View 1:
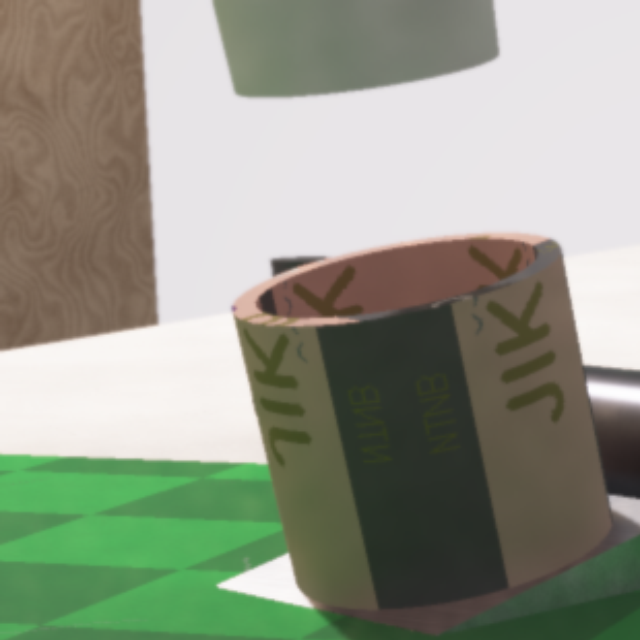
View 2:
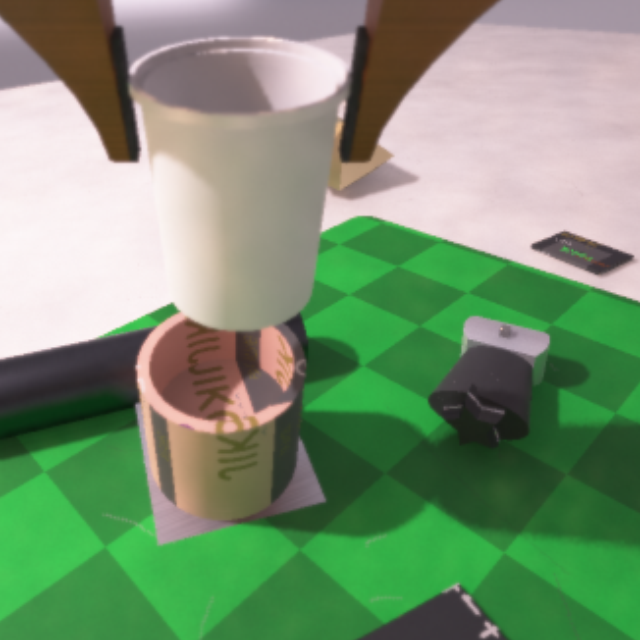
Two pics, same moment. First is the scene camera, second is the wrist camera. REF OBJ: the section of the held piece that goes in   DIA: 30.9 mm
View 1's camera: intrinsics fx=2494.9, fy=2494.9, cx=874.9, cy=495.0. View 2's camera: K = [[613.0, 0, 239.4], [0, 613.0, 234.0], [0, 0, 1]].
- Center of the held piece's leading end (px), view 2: (240,281)
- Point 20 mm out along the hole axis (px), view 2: (219,299)
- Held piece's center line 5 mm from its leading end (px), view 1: (360,29)
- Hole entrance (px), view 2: (221,360)
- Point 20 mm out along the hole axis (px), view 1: (363,114)
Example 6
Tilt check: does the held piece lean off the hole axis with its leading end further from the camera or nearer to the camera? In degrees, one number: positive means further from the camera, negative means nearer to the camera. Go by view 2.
-2
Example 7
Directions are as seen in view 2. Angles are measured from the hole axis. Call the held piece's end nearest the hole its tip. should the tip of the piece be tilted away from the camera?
yes
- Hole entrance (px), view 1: (397,276)
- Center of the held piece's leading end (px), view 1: (367,72)
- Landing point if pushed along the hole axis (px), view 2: (240,361)
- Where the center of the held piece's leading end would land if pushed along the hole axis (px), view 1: (411,281)
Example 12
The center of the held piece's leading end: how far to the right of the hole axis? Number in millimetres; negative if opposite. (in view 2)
4.5
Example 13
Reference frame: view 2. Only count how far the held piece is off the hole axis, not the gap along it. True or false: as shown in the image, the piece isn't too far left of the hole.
True
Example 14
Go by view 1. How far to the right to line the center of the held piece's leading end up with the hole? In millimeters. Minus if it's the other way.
-1.5
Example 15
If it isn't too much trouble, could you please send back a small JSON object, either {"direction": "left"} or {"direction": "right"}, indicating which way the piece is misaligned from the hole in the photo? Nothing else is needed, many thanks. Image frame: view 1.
{"direction": "right"}
